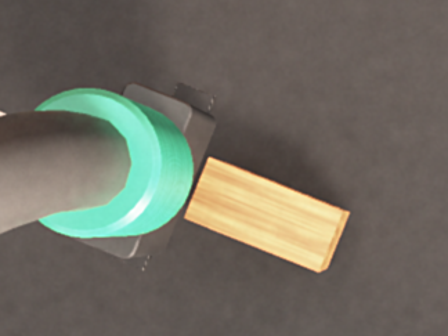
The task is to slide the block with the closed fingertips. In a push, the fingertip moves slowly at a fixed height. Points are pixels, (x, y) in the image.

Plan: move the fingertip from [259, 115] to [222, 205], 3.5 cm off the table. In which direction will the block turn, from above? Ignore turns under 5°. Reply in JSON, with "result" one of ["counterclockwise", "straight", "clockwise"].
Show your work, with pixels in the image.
In the image, it goes mostly down.
The center of mass is at [270, 214].
The push's line passes left of the center of mass.
Pushing down, left of the center of mass, turns it counterclockwise.
Answer: {"result": "counterclockwise"}
